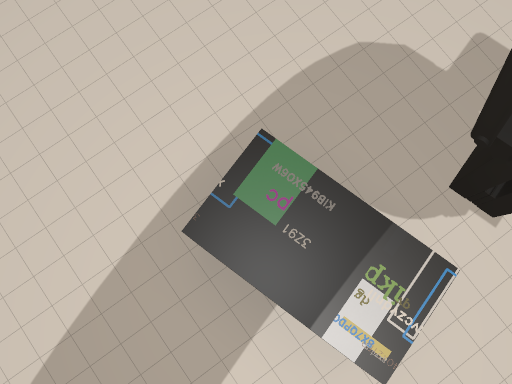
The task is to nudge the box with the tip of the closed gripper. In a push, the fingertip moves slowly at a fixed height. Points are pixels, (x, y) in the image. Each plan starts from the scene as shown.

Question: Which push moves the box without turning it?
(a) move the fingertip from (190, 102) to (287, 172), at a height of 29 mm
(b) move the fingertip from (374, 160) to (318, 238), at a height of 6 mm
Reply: (b)
